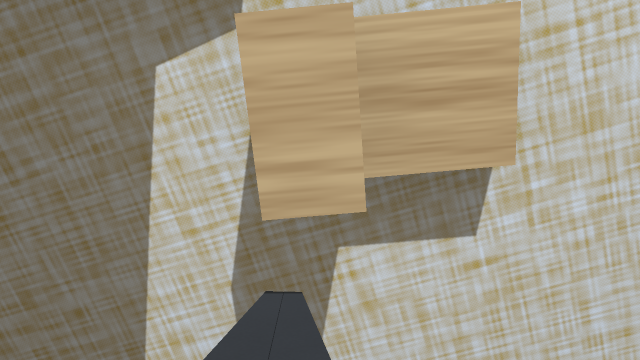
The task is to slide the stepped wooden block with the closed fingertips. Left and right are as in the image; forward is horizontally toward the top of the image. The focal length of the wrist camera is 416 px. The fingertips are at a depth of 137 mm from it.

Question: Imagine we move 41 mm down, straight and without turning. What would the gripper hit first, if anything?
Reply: The table

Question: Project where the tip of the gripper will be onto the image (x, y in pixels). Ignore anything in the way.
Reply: (292, 249)
